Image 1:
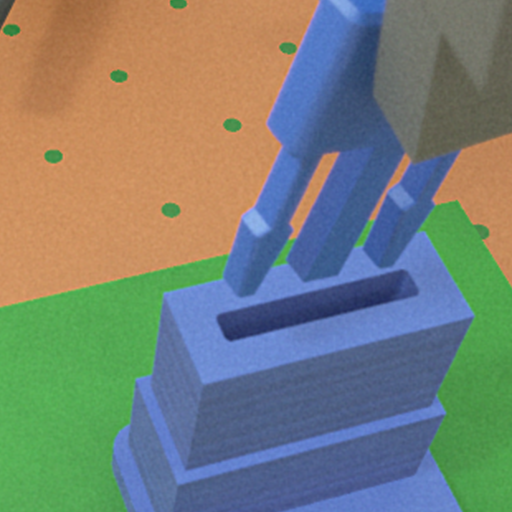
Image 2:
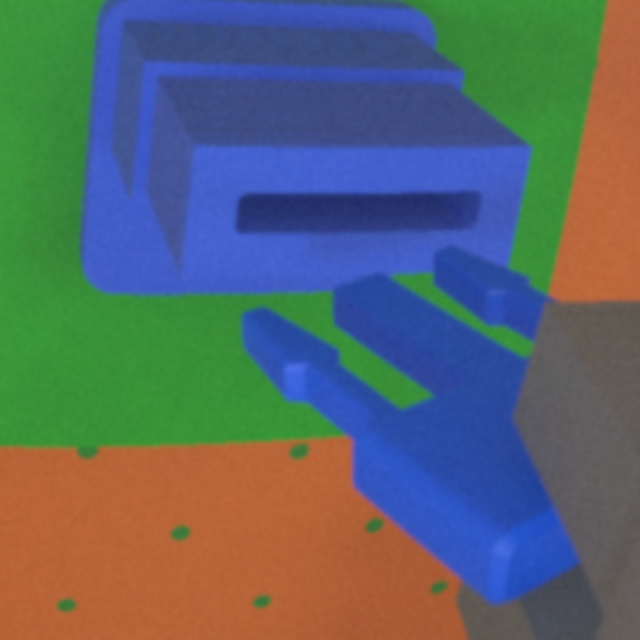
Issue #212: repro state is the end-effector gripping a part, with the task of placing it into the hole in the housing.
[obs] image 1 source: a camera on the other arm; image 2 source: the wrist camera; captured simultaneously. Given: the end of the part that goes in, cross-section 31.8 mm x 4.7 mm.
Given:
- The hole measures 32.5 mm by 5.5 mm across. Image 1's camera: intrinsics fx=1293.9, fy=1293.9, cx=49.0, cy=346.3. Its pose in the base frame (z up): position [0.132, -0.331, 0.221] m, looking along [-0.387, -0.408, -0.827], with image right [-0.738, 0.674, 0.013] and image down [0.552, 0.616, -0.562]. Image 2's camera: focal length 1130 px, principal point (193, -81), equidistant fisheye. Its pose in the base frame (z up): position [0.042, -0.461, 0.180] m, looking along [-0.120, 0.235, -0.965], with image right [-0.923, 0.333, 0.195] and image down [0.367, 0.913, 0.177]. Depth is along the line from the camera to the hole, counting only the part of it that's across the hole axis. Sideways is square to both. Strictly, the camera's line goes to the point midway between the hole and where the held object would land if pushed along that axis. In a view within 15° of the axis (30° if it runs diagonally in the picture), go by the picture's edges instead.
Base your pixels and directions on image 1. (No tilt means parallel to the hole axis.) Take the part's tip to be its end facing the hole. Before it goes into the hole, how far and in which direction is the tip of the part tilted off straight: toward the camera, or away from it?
13° toward the camera

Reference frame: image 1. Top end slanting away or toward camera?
away
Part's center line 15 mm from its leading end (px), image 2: (435, 349)
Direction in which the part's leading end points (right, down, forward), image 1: [-0.23, 0.67, 0.71]

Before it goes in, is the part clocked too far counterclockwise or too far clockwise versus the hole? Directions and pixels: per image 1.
counterclockwise

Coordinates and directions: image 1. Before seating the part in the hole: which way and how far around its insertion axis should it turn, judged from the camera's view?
clockwise 9°
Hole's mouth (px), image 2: (362, 213)
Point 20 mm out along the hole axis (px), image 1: (344, 221)
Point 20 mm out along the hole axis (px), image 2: (422, 287)
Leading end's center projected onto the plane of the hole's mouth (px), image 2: (315, 238)
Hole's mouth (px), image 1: (318, 304)

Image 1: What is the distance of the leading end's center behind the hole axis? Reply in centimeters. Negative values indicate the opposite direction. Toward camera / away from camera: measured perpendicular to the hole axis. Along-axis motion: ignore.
-0.62
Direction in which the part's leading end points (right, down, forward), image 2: [-0.44, -0.10, 0.89]
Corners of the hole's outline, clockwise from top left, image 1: (213, 314), (406, 268), (421, 294), (226, 343)
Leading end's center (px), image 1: (310, 270)
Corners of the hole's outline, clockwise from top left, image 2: (238, 193), (483, 190), (475, 229), (233, 234)

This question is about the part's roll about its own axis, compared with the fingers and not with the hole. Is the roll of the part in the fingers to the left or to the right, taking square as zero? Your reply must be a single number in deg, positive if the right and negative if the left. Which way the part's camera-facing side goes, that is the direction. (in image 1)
7
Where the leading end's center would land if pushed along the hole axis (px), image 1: (292, 330)

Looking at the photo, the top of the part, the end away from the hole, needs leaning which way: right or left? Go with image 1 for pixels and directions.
left

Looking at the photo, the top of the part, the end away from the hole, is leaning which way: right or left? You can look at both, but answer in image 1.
right
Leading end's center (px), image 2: (354, 296)

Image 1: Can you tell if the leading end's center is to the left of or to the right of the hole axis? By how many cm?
0.26 cm left

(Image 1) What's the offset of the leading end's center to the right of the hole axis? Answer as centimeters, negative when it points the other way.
-0.26

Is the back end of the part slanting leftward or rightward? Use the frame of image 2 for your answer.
It slants rightward.
